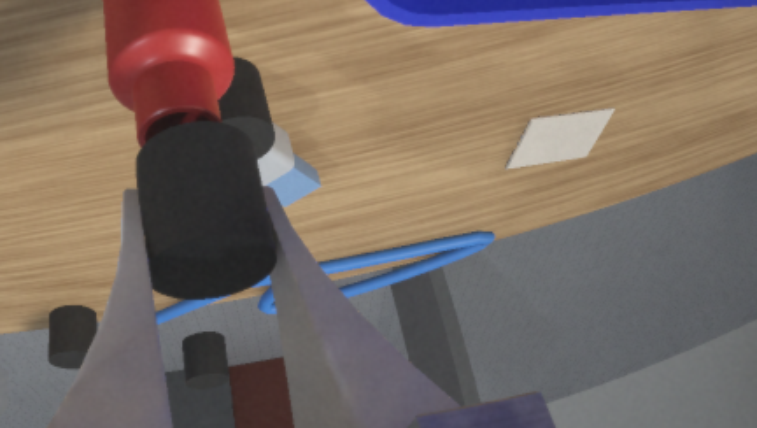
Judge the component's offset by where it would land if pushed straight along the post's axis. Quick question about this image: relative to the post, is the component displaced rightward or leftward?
It's displaced rightward.
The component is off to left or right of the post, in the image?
Right
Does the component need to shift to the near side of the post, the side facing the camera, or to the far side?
near
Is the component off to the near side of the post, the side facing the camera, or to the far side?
far
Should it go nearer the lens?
Yes
